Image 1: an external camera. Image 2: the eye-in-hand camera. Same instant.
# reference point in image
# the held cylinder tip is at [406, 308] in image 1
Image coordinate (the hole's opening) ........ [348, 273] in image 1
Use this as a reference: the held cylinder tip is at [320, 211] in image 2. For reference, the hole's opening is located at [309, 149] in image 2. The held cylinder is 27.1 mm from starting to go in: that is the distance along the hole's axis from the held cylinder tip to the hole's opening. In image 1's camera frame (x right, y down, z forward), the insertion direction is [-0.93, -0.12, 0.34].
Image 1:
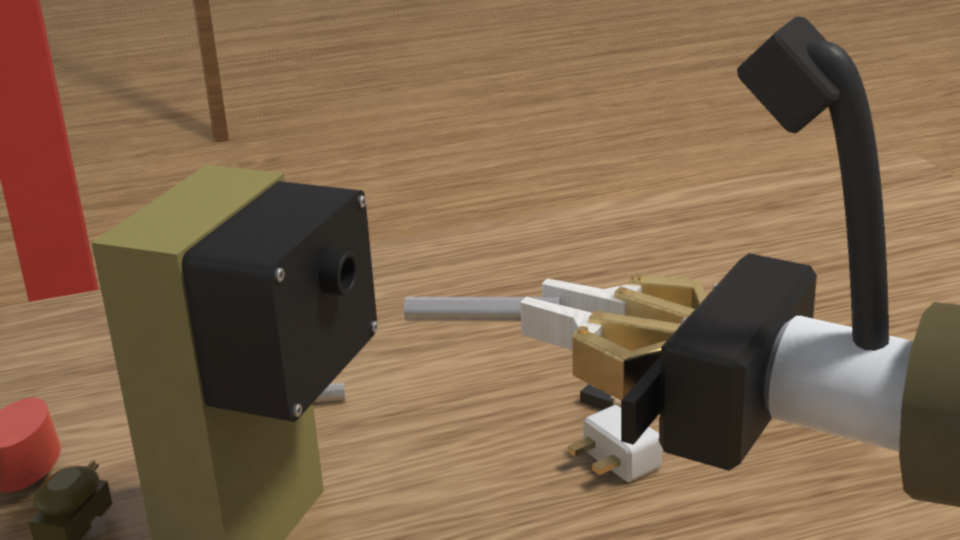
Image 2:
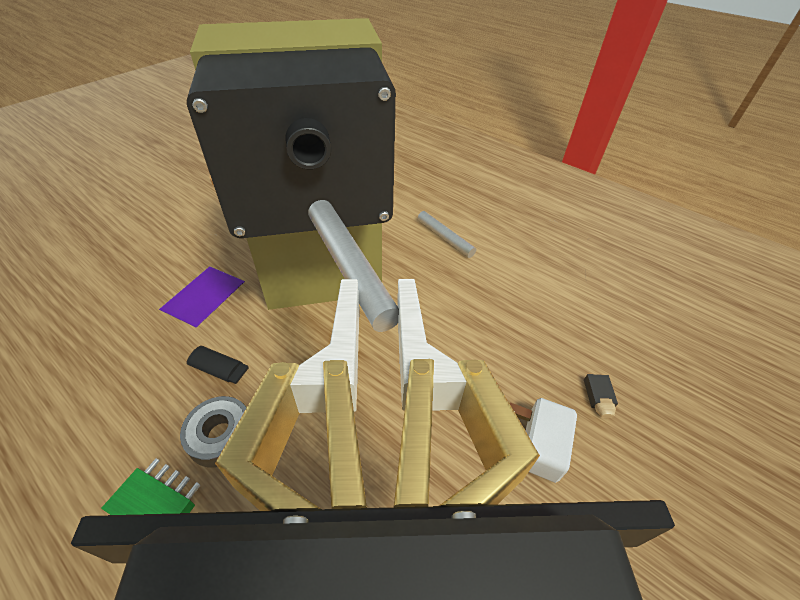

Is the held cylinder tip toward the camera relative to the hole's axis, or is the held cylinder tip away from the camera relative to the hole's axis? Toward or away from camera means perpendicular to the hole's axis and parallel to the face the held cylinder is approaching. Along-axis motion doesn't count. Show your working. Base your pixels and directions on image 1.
Image 1: leading end at [406, 308], hole at [348, 273]
Image 2: leading end at [320, 211], hole at [309, 149]
Let g be the gap along the axis, d the offset away from image 1's camera, and s the offset downward in image 1
s ≈ 12.2 mm
In image 1 it looks 28.1 mm out along the axis: 0.9 g + 0.44 d - 0.01 s = 28.1
In image 2 it looks 1.4 mm across the axis (right is positive): 0.87 d - 0.5 s = 1.4
Solving: g = 27.1 mm, d = 8.6 mm
Final answer: away

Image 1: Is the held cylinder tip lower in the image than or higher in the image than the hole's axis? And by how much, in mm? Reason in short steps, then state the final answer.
Leading end at [406, 308], hole at [348, 273]
Gap along the axis ≈ 27.1 mm
Pushed straight in, it lands at [352, 301]
Its miss has a component of 26.6 px down in the image
Scale that way ≈ 2.17 px/mm
Offset = 26.6 / 2.17 = 12.3 mm
Final answer: 12.3 mm lower

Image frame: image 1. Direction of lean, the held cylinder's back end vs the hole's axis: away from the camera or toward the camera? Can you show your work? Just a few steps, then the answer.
If it were straight, the held cylinder would be seen about 67° from end-on
It's seen about 79° from end-on
Its back end leans 79 - 67 = 12° away from the camera, so its leading end points toward the camera
Final answer: away

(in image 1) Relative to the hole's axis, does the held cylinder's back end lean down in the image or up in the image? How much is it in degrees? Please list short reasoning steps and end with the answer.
Leading end at [406, 308]
30 mm back along its center line: [471, 309]
If it were straight, that would be at [467, 317]
The difference has a component of 9.0 px up in the image
At about 2.22 px/mm, that's 9.0 / 2.22 = 4.1 mm
Its back end leans asin(4.1 / 30) = 8° that way, so its leading end points down in the image
Final answer: 8° up

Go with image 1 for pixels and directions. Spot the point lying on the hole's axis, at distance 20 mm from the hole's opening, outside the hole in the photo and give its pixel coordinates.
[388, 279]

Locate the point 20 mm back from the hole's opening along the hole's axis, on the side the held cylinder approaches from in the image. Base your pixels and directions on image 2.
[312, 172]

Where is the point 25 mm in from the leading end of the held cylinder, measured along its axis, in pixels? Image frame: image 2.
[340, 243]

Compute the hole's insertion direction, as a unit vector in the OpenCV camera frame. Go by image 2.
[-0.20, -0.72, 0.66]

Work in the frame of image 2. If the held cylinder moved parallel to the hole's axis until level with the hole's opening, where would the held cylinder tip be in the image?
[315, 178]

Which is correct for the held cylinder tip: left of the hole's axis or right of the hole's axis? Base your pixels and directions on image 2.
right

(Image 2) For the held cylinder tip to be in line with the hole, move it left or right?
left
